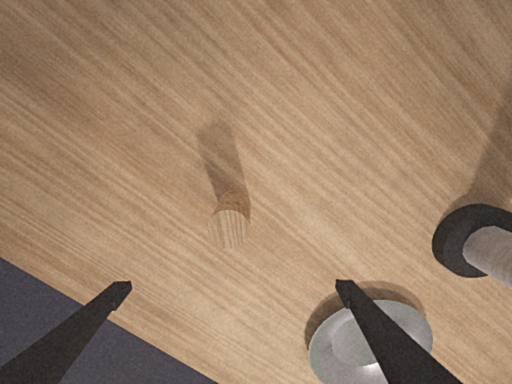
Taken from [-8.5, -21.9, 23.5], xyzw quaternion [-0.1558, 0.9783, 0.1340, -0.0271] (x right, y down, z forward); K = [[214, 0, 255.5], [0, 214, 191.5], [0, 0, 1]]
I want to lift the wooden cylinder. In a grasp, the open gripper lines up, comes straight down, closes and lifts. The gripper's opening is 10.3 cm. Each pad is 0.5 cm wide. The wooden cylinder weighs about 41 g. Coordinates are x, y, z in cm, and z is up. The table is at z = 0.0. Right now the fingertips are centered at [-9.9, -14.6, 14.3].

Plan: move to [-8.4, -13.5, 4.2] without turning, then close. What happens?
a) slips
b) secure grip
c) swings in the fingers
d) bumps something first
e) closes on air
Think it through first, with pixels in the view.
Open fingertips: [171, 217] and [278, 217]
Their height above the table: 4.2 cm
Way in: clear.
The fingers overlap it by 2.4 cm from their tips.
Width at the pads: 3.5 cm
Once gripped, the pads press on it head-on.
Weight: about 41 g
Center of mass: [232, 215], 0.2 cm horizontally from the middle of where it's gripped
The pads can hold that.
Answer: b
